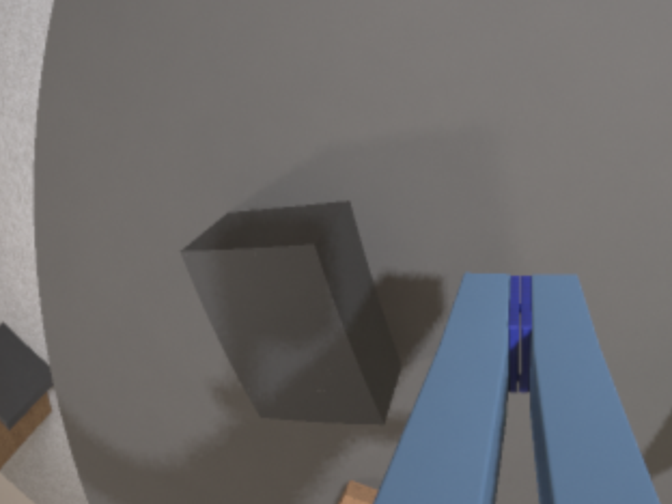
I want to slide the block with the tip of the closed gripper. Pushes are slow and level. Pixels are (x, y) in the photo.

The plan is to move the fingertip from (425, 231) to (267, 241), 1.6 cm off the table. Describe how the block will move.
It slides, and turns counterclockwise by about 40° (seen from above).

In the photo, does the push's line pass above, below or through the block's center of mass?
Above it

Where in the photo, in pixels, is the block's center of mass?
(298, 318)

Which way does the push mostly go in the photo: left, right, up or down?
left
